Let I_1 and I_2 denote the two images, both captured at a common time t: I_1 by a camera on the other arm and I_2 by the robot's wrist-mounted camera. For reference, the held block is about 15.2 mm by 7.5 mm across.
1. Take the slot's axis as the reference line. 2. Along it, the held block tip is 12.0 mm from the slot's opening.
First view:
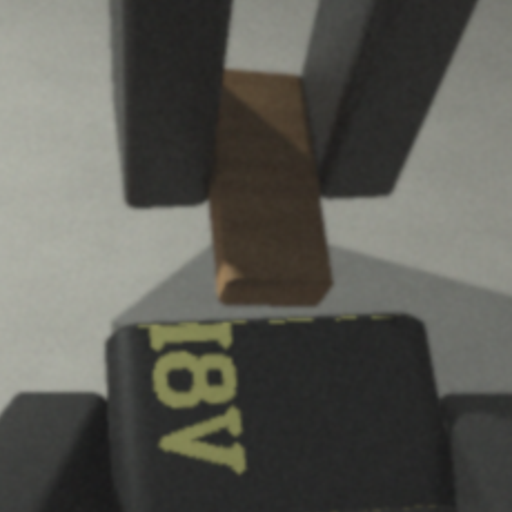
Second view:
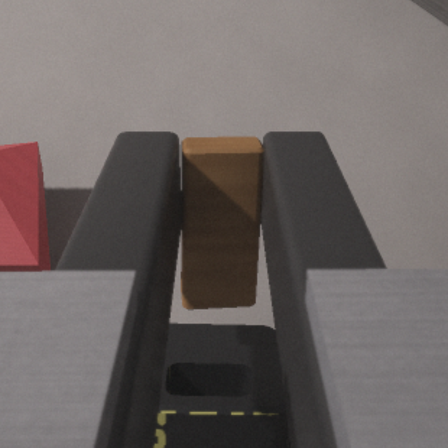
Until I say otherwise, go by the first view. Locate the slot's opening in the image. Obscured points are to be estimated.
[288, 343]

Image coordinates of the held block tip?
[276, 296]

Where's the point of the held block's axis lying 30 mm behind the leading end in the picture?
[253, 112]

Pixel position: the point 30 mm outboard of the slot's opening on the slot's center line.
[261, 139]

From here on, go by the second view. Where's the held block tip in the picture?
[217, 299]

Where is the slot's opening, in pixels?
[209, 379]

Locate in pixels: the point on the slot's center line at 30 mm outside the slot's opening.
[213, 247]

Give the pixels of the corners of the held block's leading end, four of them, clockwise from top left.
[183, 292], [248, 289], [253, 306], [185, 310]

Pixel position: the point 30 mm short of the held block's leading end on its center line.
[222, 167]

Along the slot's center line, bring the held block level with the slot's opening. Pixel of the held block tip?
[216, 346]

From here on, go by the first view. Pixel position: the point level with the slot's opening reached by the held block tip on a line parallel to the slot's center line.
[286, 376]

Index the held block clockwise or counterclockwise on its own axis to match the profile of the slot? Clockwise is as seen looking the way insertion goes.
clockwise

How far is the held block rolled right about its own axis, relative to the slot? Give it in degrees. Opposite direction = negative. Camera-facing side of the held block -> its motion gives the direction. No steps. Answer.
7

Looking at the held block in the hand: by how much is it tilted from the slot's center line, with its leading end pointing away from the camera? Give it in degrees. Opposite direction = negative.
1

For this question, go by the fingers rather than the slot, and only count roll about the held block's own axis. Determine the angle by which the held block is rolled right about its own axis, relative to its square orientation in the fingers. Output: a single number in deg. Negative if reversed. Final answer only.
7

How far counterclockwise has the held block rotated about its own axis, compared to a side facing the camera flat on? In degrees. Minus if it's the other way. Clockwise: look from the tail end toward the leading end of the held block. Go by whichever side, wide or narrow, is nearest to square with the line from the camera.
18

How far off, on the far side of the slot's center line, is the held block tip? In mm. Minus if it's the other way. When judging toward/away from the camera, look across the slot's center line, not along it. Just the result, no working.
10.4

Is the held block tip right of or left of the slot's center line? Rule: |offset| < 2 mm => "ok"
ok

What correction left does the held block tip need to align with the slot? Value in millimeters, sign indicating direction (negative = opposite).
-0.8

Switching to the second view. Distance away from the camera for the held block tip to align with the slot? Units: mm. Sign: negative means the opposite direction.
-10.4

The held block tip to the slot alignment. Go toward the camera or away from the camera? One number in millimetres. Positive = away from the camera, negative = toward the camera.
-10.4
